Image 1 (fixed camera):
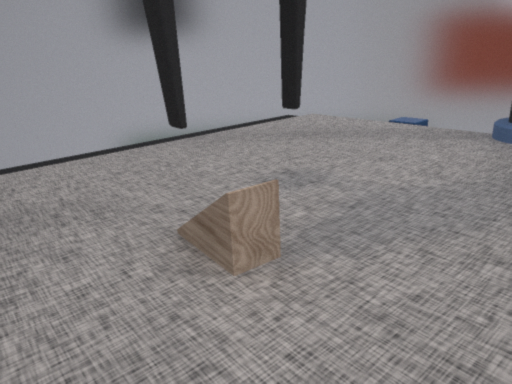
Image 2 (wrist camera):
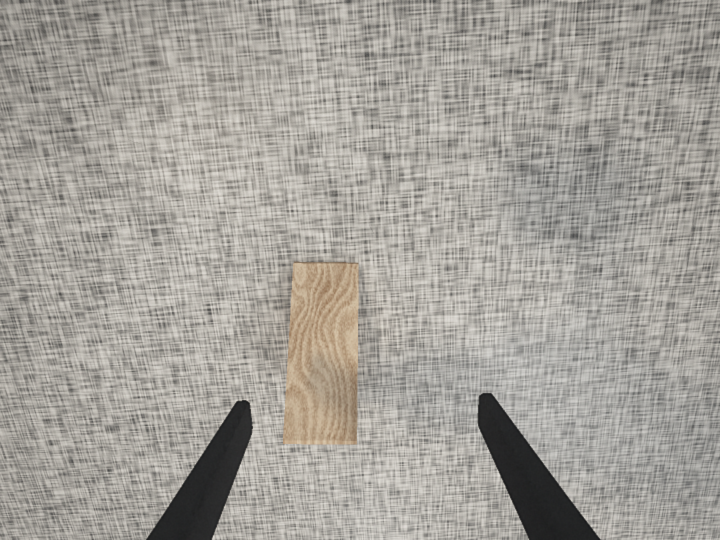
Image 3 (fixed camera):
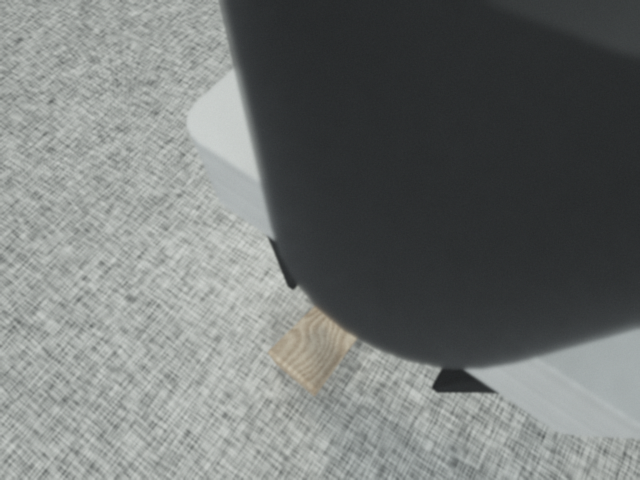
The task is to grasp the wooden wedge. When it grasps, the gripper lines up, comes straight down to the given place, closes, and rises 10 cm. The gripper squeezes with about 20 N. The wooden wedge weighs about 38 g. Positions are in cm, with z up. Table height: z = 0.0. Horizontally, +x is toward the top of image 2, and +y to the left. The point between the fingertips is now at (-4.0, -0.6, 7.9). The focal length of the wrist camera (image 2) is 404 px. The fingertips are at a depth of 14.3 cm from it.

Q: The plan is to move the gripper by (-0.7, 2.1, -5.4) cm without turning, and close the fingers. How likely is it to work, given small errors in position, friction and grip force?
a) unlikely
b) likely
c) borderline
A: b

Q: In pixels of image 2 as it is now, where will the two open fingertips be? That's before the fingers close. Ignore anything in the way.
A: (237, 359) and (401, 354)

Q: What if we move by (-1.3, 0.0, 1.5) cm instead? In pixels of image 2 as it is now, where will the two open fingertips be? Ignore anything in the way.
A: (242, 479) and (488, 471)

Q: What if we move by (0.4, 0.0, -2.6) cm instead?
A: (266, 367) and (461, 361)
